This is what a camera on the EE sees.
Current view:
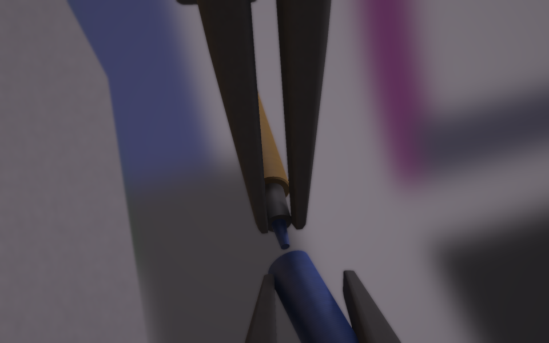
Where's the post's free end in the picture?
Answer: x=285, y=246

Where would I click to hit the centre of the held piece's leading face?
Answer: x=288, y=265

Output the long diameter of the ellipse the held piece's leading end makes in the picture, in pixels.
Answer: 45 px

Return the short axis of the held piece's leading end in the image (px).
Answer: 24 px

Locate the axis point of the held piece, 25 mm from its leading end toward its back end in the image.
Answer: x=323, y=330

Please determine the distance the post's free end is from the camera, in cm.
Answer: 13.9 cm

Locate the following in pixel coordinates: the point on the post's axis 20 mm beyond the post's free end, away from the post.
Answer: x=300, y=299

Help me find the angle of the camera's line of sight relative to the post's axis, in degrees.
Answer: 55 degrees

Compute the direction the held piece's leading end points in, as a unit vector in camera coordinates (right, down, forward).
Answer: [-0.39, -0.61, 0.69]

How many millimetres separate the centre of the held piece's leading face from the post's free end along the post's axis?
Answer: 5.2 mm

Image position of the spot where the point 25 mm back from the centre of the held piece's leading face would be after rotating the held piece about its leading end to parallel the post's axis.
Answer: x=307, y=336

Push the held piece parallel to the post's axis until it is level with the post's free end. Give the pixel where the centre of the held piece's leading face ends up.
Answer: x=284, y=252

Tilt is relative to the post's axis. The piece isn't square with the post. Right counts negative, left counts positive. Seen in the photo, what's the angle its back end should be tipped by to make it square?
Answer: 11°

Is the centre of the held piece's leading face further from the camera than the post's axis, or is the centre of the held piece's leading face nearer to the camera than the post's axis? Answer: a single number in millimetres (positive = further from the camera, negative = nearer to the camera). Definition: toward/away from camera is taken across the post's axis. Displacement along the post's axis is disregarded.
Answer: 3.2
